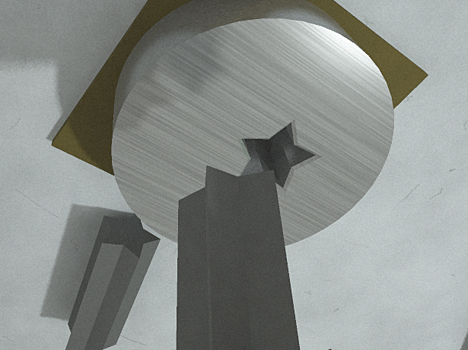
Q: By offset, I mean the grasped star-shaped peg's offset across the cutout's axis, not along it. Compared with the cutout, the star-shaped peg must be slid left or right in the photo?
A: Right
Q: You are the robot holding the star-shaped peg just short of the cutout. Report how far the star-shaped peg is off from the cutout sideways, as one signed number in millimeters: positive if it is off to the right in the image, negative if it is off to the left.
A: -14.0 mm
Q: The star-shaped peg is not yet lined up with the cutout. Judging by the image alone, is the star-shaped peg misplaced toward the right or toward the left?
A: Toward the left
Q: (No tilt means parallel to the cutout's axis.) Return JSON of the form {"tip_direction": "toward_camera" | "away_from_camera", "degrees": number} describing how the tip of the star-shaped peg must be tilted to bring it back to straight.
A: {"tip_direction": "away_from_camera", "degrees": 12}
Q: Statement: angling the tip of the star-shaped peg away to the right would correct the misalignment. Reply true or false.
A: false
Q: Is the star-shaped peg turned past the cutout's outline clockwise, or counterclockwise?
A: clockwise
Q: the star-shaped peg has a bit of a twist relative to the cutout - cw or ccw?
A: cw
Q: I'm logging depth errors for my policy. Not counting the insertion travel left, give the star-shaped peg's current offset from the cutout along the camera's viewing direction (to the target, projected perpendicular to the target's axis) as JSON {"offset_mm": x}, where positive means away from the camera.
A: {"offset_mm": -23.4}
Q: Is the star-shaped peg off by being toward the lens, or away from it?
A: Toward the lens, 23.4 mm.
